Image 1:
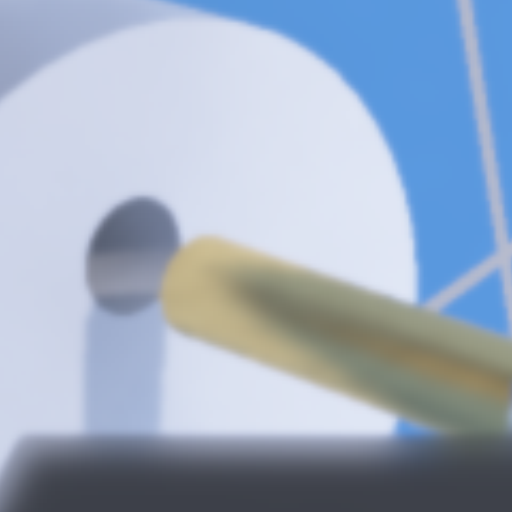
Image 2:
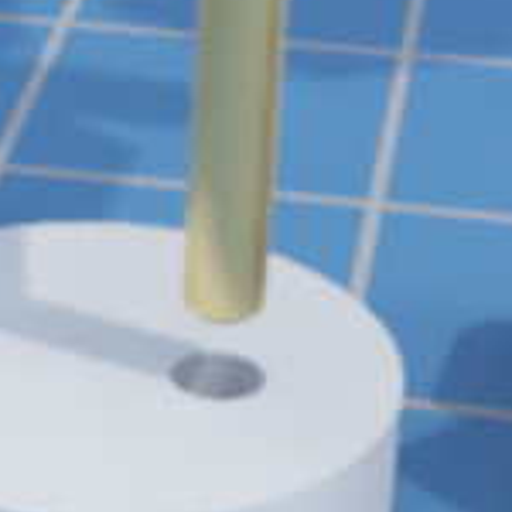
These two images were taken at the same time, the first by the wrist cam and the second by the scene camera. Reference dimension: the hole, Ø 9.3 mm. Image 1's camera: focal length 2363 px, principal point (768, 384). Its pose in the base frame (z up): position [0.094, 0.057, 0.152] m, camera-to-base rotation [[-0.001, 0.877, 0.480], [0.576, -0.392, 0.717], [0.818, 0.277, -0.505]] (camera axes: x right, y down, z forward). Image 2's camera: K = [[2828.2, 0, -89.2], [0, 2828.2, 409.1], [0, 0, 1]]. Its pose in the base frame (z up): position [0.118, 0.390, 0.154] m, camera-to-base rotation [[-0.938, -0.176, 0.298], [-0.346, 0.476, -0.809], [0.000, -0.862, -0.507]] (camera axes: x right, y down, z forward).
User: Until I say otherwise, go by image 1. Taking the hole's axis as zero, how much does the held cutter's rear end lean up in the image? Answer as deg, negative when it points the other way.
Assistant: 0

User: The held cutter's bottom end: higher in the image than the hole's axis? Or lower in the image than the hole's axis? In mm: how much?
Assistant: Lower, 0.3 mm

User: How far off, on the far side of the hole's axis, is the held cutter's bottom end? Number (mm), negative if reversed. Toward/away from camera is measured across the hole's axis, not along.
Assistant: -0.4
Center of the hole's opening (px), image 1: (133, 256)
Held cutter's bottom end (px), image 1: (194, 282)
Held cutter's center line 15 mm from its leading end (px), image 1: (343, 337)
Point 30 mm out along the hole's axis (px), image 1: (432, 365)
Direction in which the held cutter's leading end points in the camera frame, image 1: [-0.82, -0.28, 0.50]
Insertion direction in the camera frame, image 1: [-0.82, -0.28, 0.50]
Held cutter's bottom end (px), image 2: (223, 308)
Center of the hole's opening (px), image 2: (217, 376)
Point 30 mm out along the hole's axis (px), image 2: (236, 85)
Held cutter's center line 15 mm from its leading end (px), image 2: (232, 163)
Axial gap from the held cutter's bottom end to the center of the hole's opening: 7.1 mm
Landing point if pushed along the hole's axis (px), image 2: (219, 373)
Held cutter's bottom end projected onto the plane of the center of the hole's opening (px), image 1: (128, 258)
